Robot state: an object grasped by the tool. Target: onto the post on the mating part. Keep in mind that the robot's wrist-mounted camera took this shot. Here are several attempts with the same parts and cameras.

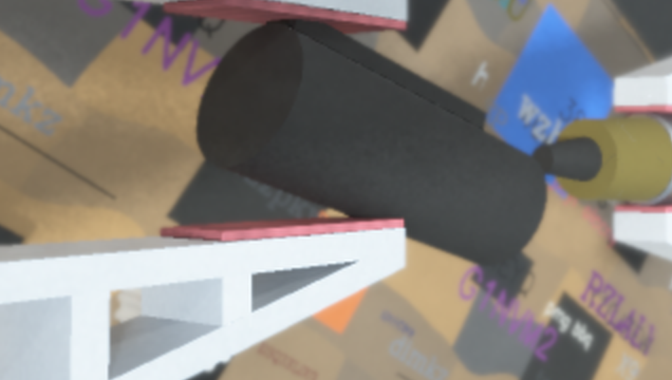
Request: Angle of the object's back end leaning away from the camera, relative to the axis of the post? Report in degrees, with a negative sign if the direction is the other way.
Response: +1
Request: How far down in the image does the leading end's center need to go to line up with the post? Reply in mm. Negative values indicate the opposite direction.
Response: -7.0
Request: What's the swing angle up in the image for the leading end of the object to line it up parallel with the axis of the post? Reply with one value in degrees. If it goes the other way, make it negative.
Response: +19

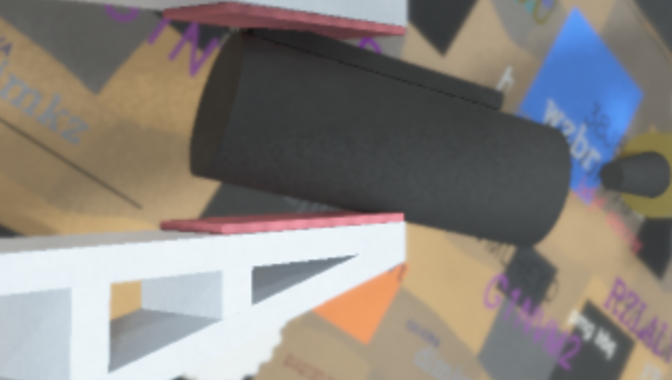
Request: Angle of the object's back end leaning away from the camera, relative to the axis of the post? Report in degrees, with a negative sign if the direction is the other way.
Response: +22
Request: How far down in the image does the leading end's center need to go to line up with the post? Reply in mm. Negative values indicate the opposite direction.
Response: -1.3
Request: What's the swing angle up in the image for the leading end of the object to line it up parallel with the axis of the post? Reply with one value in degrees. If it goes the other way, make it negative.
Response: +15

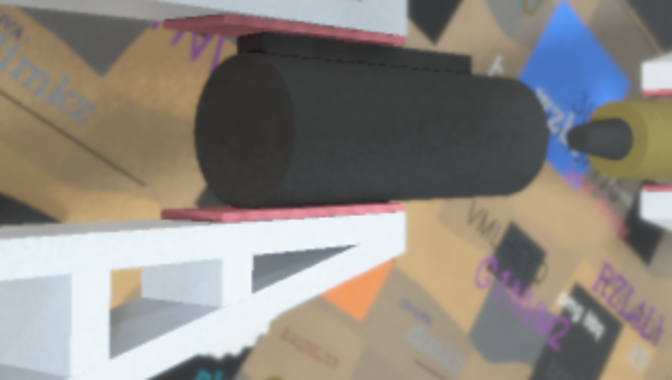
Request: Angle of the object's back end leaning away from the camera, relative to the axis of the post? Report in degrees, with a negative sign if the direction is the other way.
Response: 0
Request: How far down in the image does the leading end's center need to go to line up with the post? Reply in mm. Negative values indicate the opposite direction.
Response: 0.0
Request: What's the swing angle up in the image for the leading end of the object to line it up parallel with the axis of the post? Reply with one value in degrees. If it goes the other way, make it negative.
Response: 0

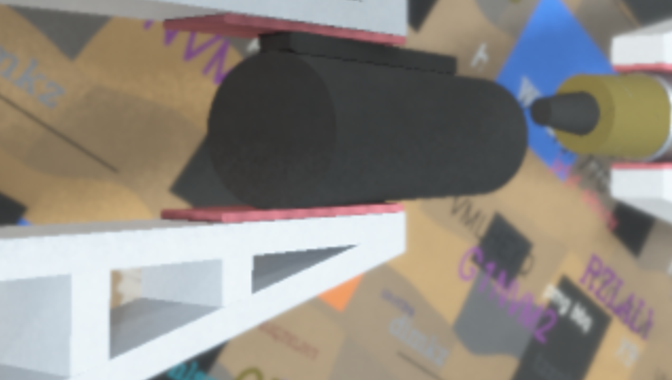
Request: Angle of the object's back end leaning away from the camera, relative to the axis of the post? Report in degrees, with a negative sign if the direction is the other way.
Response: -11
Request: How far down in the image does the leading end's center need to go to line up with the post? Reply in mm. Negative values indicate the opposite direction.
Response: -4.3
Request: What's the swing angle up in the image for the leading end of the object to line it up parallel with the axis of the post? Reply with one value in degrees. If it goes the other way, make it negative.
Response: 0

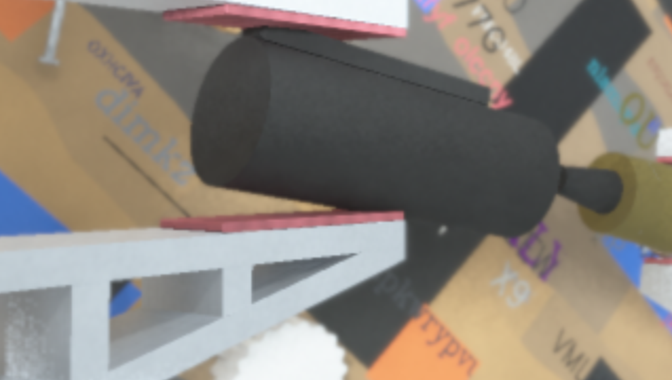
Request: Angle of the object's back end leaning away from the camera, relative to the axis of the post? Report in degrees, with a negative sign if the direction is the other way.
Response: -1
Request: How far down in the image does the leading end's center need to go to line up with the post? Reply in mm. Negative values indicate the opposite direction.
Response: -1.3
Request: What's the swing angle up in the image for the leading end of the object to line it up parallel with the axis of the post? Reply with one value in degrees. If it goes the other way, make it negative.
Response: -1

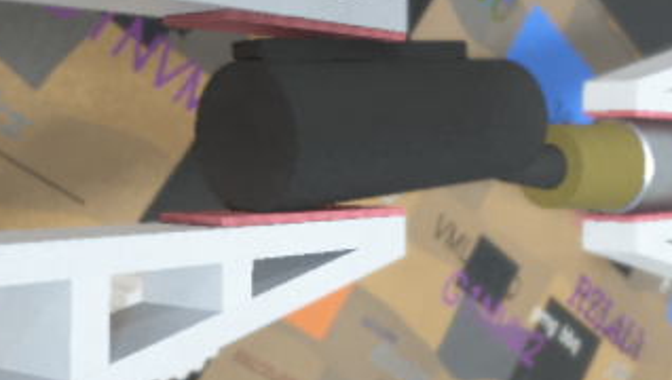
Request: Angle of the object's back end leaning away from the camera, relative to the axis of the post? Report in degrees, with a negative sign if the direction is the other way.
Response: -1
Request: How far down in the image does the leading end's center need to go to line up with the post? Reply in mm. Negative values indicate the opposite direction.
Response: +7.3
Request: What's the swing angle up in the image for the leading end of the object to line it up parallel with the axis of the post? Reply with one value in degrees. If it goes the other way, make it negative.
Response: -5

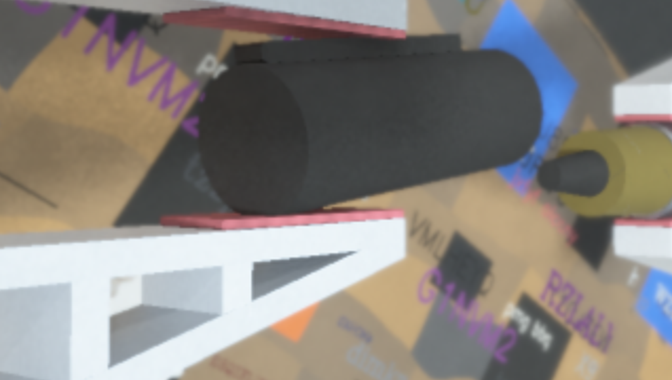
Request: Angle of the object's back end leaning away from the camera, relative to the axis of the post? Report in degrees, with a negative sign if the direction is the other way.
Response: 0
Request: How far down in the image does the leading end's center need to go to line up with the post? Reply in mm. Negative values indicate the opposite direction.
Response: +9.9
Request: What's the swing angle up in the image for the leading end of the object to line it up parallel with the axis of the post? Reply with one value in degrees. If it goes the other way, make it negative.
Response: -6
